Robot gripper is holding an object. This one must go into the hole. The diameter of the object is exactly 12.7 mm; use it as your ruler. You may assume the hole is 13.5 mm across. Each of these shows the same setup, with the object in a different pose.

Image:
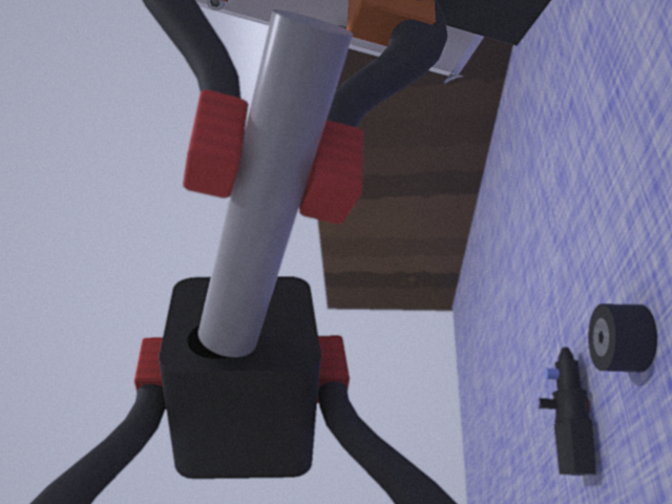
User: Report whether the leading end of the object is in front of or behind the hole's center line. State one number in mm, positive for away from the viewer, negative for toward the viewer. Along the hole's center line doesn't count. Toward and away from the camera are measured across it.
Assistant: -2
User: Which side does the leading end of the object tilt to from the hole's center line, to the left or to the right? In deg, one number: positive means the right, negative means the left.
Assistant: -14
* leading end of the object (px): (227, 337)

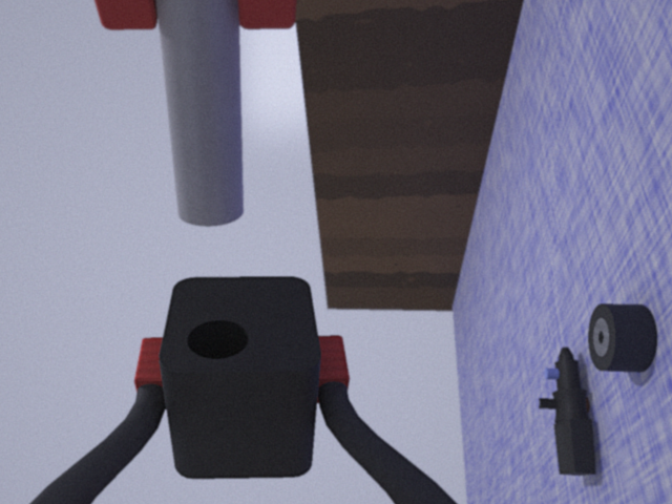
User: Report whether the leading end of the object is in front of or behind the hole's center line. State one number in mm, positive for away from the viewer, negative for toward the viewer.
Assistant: 3
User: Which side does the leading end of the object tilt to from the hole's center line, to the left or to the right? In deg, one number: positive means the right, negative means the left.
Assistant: 0
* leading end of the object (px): (210, 211)

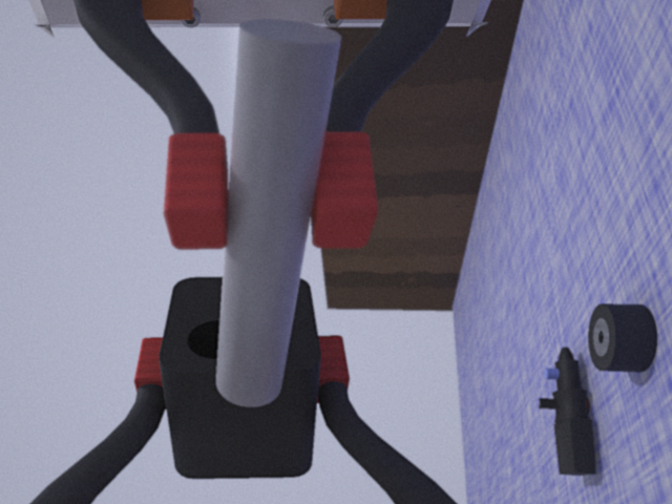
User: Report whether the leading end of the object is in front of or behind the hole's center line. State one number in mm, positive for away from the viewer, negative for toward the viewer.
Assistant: -16
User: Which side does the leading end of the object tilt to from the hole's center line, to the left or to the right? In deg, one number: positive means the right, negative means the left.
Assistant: -5
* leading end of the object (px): (248, 382)

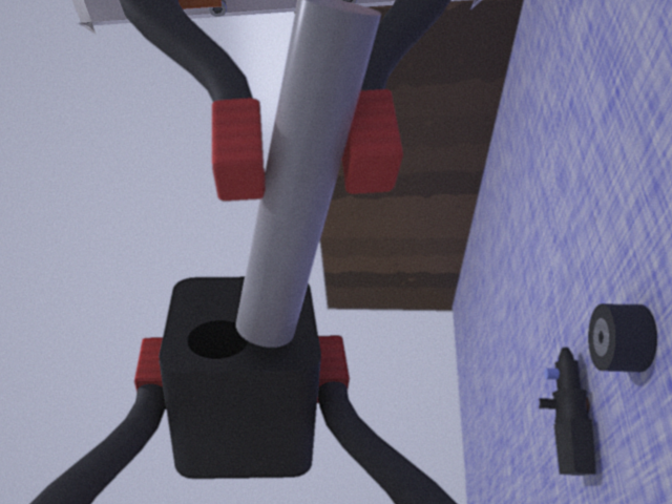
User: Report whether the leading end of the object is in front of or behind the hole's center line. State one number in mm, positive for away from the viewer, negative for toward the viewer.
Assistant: -1
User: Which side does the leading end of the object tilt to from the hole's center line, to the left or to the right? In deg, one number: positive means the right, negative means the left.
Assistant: -10
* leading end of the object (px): (265, 327)

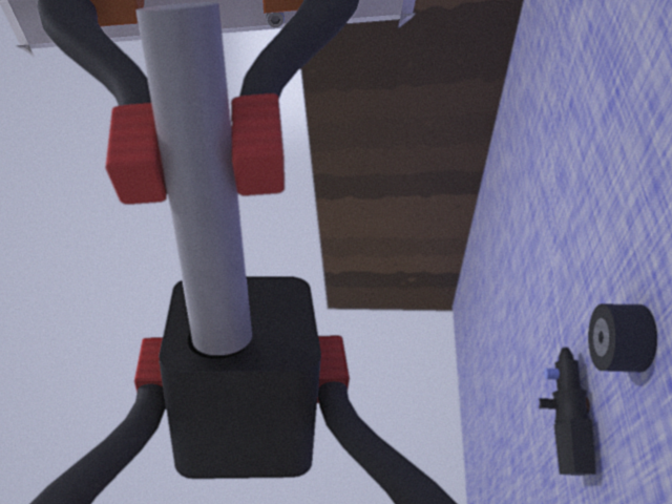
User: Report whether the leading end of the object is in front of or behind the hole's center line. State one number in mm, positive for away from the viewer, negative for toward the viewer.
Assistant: -2
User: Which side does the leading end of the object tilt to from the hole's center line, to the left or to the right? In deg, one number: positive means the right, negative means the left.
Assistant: 4
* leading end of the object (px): (222, 337)

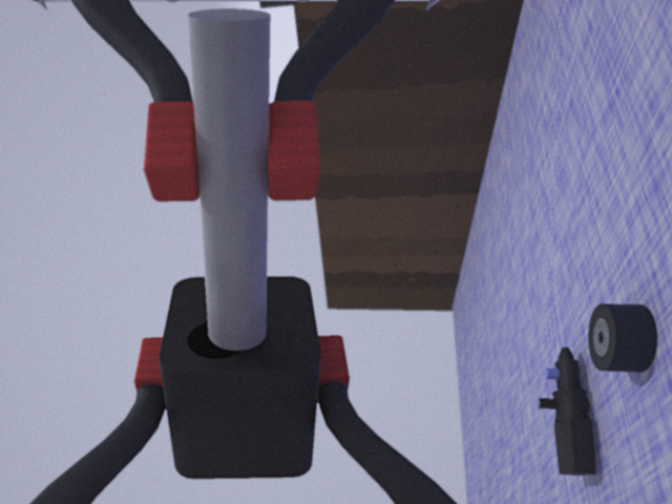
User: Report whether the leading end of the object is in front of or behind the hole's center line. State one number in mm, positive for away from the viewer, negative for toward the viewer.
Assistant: 1
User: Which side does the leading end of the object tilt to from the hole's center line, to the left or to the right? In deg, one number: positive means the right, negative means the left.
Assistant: 0
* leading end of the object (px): (237, 331)

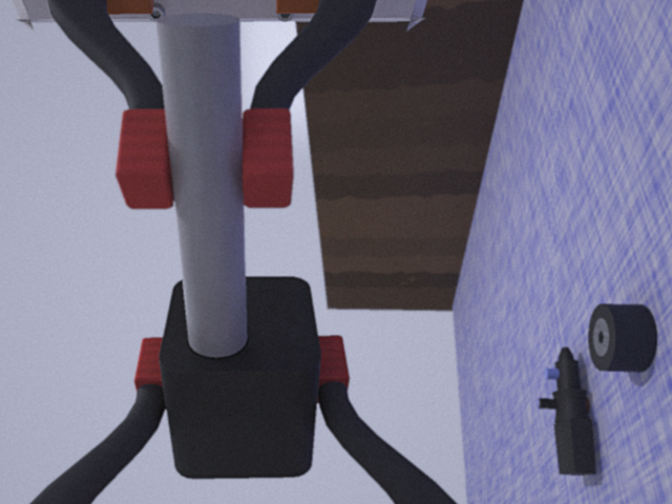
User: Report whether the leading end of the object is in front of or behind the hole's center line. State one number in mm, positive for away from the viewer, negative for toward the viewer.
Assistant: 0
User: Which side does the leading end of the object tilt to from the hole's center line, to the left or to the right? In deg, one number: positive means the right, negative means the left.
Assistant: 0
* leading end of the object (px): (218, 338)

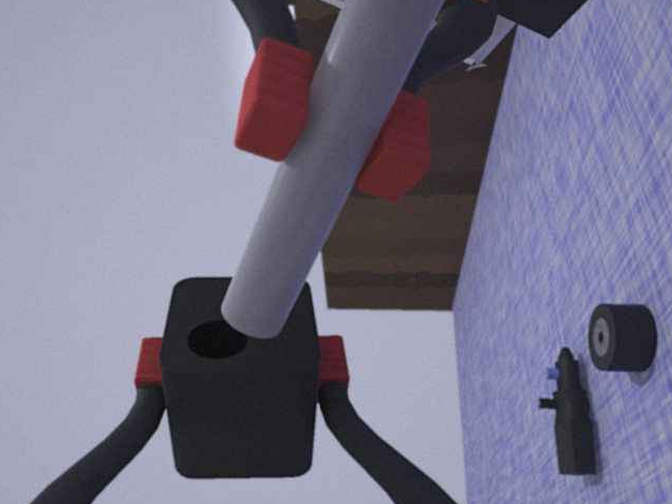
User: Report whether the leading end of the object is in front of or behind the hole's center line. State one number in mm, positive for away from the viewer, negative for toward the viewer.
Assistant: -7
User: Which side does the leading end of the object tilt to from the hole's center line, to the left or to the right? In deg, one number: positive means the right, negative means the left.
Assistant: -21
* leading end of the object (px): (251, 316)
